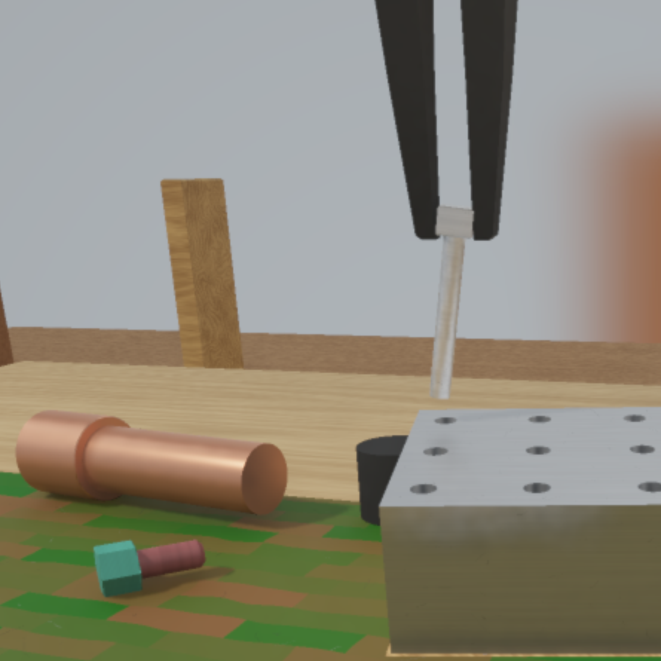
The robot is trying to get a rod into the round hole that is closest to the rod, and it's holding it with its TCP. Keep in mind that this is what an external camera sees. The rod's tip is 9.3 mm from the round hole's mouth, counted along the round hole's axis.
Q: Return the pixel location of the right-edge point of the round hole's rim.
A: (457, 419)
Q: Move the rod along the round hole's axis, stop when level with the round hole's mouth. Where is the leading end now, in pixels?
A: (440, 420)
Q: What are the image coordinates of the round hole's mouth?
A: (445, 420)
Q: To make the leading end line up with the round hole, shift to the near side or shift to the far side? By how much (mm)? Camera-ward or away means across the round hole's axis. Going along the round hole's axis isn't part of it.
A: near side, 0.2 mm
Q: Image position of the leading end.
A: (439, 396)
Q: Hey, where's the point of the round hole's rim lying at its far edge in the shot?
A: (445, 417)
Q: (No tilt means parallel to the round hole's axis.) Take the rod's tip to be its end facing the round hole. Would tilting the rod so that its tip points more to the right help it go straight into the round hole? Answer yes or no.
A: yes
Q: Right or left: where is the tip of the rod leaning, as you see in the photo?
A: left
